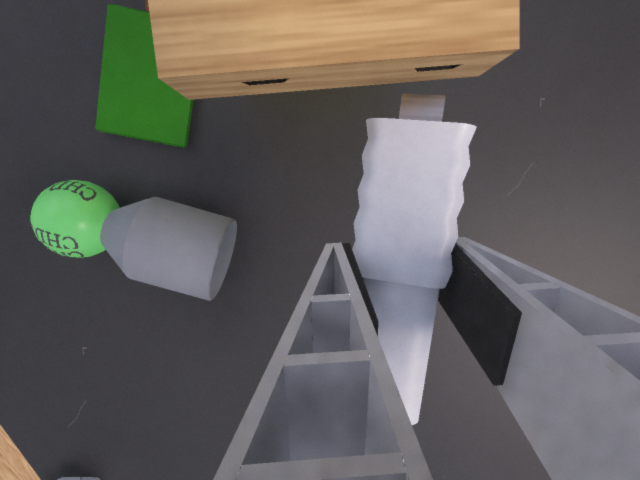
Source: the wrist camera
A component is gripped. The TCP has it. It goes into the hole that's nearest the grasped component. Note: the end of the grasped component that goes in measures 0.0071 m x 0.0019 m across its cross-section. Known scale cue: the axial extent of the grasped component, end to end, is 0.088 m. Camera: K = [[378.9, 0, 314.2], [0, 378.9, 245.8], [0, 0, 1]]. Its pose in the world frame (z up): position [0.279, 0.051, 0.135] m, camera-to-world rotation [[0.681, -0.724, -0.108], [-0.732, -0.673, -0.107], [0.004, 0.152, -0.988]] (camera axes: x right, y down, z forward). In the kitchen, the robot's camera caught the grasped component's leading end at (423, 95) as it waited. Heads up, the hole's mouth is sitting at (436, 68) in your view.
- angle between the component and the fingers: 74 deg
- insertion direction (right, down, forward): [-0.08, -0.99, -0.15]
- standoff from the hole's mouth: 2.8 mm
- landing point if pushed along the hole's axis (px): (422, 78)
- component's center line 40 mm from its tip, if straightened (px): (430, 321)

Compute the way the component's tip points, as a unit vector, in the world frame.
[0.80, 0.60, 0.00]

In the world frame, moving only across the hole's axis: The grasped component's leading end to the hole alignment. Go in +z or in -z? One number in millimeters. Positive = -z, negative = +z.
-5.4

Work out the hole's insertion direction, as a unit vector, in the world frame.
[0.68, 0.74, 0.00]

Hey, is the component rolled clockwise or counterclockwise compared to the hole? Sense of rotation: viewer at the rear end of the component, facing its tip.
counterclockwise

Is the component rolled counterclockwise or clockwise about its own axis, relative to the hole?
counterclockwise

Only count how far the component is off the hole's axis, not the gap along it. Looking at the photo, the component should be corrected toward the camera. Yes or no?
Yes

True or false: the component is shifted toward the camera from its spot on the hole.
False
